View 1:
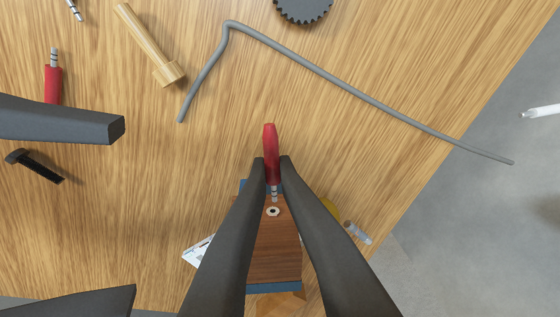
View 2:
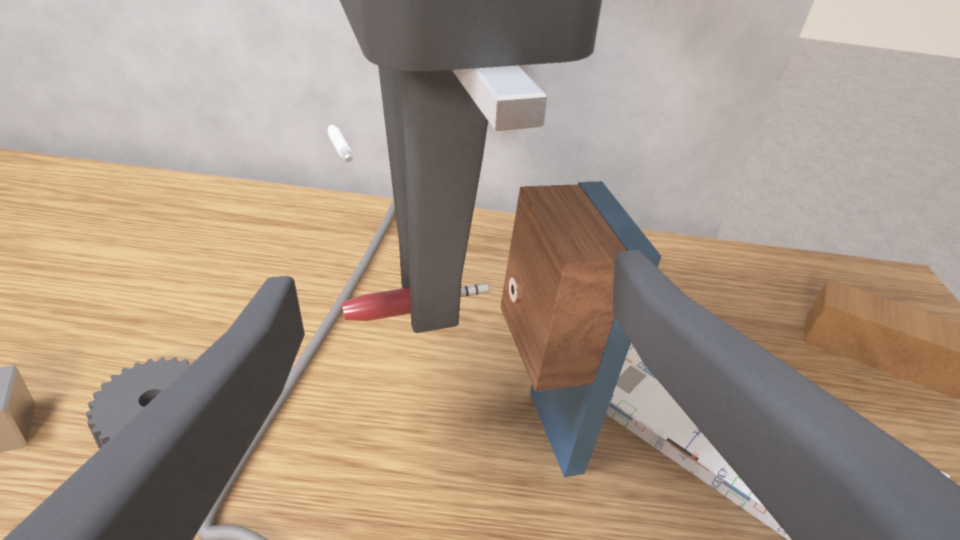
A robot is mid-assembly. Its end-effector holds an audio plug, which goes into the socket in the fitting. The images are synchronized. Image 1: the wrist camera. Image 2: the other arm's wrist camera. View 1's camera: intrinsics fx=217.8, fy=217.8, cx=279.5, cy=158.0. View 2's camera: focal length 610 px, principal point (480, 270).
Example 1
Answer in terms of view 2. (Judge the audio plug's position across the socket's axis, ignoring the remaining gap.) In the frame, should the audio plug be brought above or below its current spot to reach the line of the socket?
Below

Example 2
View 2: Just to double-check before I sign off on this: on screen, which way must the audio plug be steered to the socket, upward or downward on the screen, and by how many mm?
Downward, 1 mm

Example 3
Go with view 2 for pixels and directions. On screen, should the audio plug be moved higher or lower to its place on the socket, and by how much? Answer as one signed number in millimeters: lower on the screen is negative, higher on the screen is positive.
-1 mm

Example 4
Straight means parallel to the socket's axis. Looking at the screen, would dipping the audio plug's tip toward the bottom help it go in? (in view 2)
Yes
